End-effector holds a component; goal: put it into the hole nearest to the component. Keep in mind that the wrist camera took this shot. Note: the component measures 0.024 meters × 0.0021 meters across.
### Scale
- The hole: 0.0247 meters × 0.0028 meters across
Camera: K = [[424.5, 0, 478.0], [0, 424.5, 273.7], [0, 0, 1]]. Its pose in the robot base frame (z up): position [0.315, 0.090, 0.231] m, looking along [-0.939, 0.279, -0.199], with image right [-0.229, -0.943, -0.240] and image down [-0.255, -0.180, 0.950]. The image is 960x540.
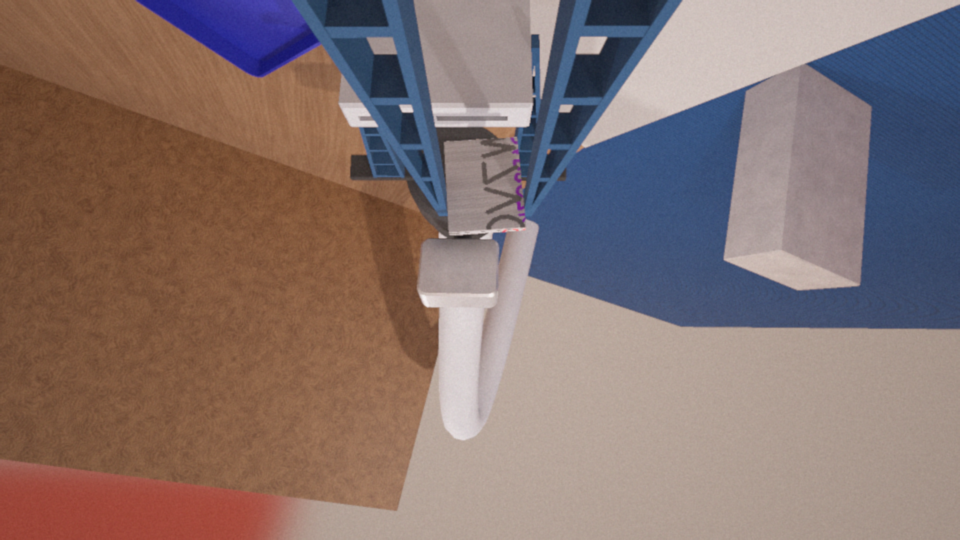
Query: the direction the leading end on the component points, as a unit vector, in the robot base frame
[0.02, 0.31, -0.95]
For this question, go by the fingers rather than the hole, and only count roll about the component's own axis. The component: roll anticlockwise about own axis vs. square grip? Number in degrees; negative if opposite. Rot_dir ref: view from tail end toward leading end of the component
0
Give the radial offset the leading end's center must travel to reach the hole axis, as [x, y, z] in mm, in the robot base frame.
[-2.9, 3.6, 0.9]
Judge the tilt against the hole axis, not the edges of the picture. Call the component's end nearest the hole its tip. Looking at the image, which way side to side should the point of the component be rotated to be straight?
Right
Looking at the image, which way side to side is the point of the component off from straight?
Left
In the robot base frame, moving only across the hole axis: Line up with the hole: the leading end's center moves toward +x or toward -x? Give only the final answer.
-x
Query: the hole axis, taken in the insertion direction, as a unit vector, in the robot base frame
[0.00, 0.24, -0.97]
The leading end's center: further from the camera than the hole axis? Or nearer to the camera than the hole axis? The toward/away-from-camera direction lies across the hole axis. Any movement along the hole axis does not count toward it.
Nearer
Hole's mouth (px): [472, 118]
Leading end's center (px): [480, 140]
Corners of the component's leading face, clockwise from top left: [444, 141], [516, 136], [516, 140], [444, 145]
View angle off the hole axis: 55°
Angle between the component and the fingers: 90°
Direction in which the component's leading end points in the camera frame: [-0.07, -0.96, 0.26]
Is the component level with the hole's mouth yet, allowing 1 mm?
No
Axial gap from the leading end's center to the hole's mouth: 1.10 cm
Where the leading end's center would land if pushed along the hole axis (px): [480, 112]
